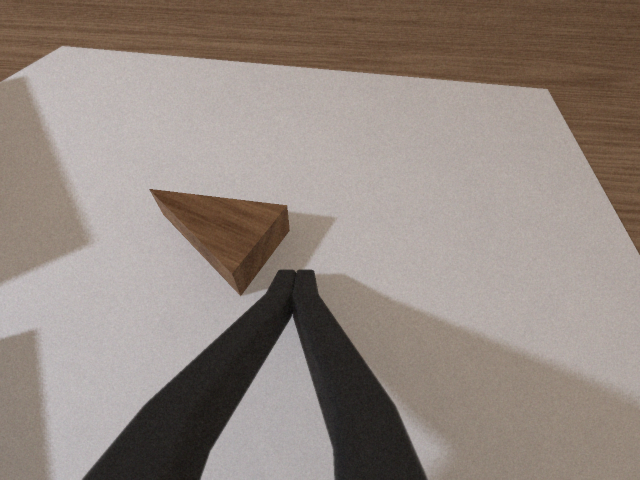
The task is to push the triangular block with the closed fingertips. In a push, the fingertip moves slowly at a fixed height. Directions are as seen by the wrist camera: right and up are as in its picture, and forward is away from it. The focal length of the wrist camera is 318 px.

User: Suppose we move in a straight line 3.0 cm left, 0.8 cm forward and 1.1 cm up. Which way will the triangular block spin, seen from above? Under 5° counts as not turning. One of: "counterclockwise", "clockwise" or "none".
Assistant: clockwise
